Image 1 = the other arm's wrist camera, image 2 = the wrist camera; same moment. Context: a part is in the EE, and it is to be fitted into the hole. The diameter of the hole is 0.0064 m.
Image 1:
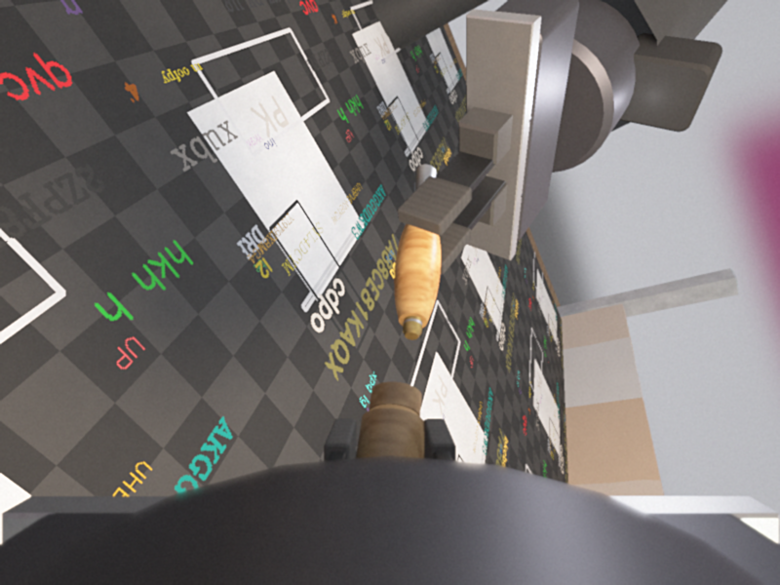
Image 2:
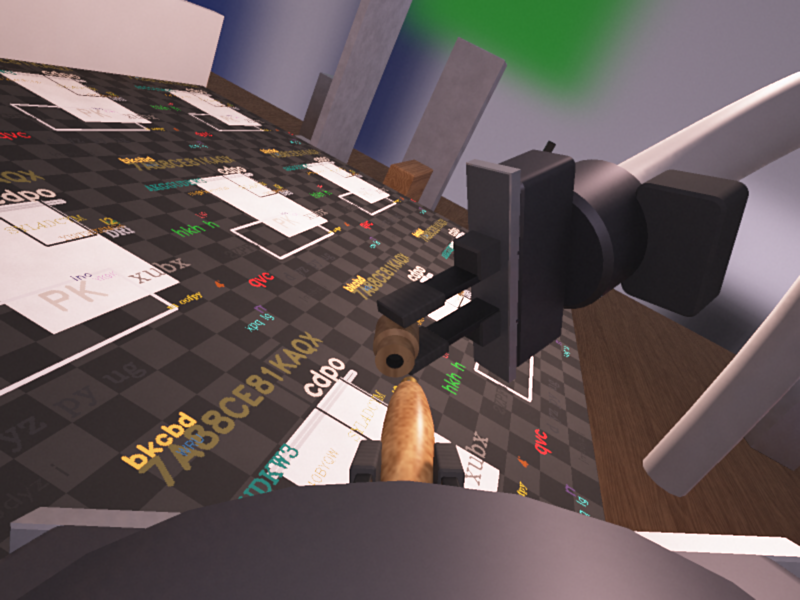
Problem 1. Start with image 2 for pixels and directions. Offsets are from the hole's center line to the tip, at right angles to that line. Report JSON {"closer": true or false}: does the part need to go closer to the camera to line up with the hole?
{"closer": false}

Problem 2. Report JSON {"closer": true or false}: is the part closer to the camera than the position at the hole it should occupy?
{"closer": true}

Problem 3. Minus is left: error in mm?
5.2 mm

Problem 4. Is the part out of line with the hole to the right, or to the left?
right

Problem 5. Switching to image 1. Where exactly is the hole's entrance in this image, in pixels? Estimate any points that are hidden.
[396, 394]

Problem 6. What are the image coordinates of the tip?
[411, 336]

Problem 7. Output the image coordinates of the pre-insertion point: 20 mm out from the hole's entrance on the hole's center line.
[402, 334]

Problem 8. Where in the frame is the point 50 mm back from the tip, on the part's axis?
[421, 220]

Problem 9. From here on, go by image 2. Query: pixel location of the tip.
[409, 381]

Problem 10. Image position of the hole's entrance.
[394, 361]

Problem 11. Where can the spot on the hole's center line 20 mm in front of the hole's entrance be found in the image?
[391, 397]

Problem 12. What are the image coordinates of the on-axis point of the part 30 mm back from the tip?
[407, 450]

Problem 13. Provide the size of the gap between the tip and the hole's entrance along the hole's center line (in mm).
15.8 mm

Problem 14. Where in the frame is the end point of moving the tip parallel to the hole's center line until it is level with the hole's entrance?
[410, 353]

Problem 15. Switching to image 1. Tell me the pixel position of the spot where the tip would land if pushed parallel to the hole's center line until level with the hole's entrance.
[407, 385]

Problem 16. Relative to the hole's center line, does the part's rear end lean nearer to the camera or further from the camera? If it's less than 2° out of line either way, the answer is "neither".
neither
